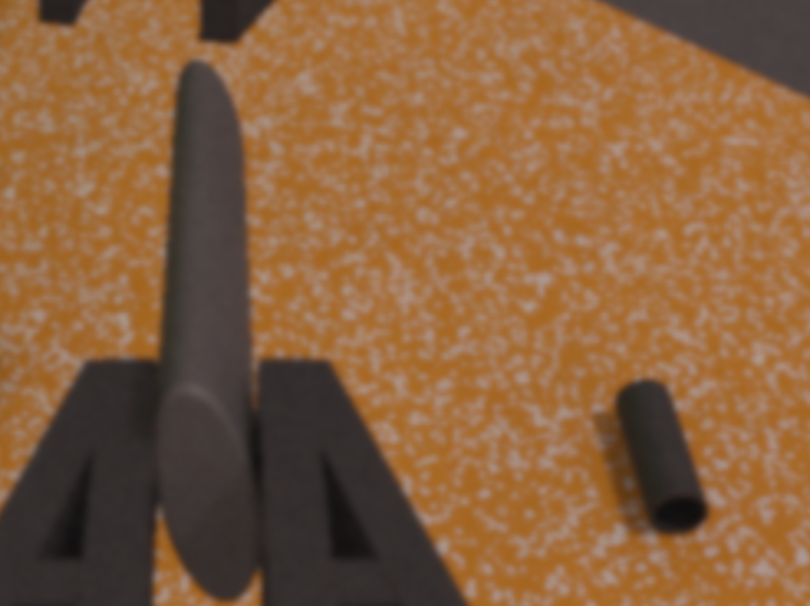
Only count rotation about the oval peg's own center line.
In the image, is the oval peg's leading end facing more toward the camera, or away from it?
away

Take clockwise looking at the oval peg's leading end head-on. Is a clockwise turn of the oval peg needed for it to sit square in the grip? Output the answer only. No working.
no

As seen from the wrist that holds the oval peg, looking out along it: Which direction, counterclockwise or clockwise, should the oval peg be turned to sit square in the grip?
clockwise
